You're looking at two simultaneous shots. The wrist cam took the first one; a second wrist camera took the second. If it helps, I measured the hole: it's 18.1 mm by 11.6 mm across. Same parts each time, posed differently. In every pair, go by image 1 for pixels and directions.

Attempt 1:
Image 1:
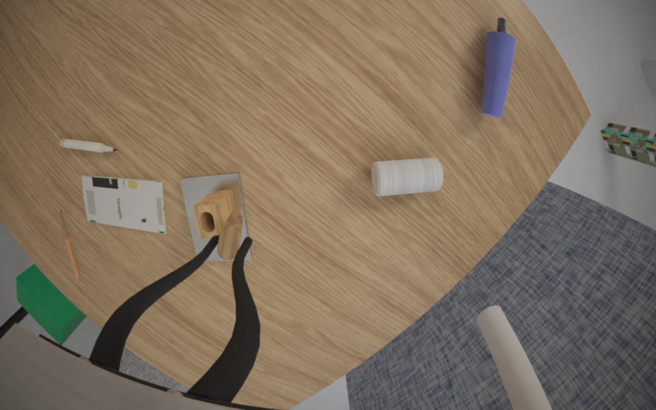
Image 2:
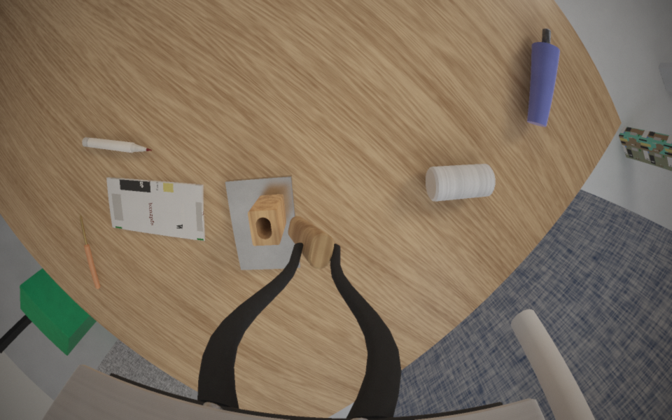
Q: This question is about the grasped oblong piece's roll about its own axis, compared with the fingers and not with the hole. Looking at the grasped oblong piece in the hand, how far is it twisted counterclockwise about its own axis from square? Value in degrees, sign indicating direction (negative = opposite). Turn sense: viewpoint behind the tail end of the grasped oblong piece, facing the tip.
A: -12
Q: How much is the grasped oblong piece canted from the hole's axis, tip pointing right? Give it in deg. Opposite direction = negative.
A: -14
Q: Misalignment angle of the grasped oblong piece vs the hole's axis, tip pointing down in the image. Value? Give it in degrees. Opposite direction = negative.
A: 13
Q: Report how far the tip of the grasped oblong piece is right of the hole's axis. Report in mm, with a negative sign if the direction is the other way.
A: 25.1

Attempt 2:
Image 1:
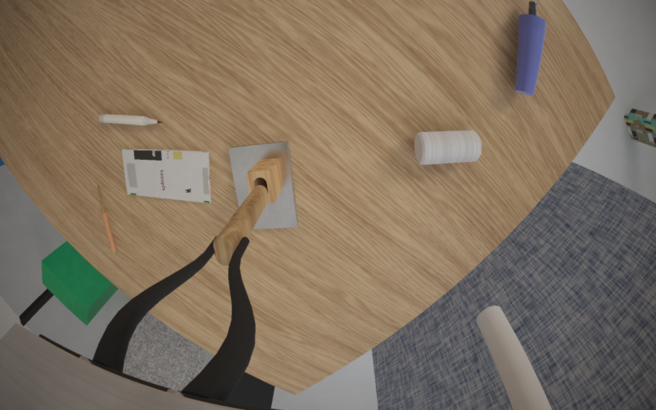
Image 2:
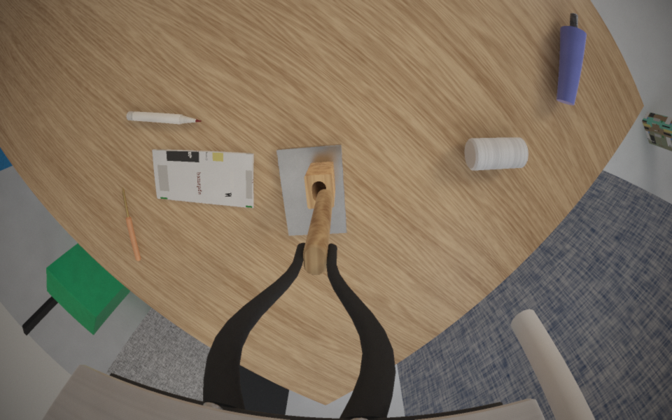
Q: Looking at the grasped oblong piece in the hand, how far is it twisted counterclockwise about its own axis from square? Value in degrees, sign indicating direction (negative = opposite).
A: 0
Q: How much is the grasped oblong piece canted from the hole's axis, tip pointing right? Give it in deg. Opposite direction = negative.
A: 0
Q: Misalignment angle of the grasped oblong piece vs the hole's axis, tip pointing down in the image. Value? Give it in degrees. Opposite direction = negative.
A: 0
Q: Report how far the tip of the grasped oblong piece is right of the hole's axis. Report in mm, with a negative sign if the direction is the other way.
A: 5.9

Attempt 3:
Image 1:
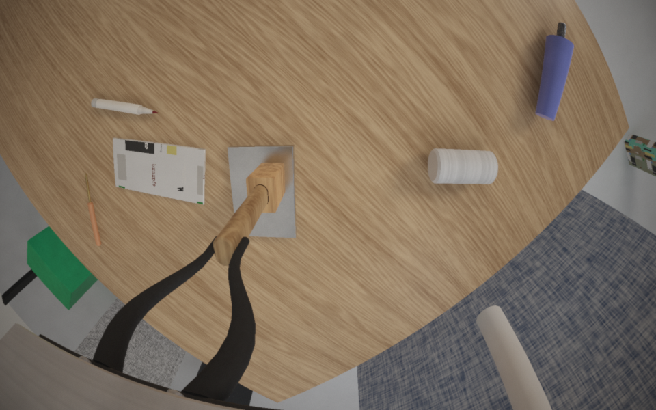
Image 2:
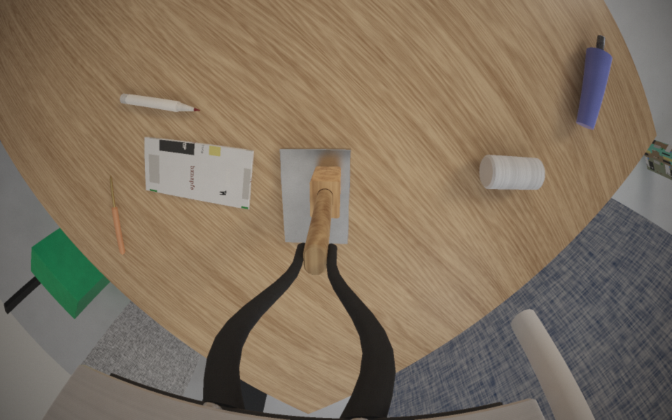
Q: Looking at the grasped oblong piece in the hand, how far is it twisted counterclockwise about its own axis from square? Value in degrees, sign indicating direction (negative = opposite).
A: 0
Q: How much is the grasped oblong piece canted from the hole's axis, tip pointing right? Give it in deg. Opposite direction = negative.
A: 0
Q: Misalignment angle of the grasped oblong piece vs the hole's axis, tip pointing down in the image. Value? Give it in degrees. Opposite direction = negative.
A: 0
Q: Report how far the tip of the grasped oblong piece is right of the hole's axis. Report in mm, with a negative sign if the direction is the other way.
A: 0.0
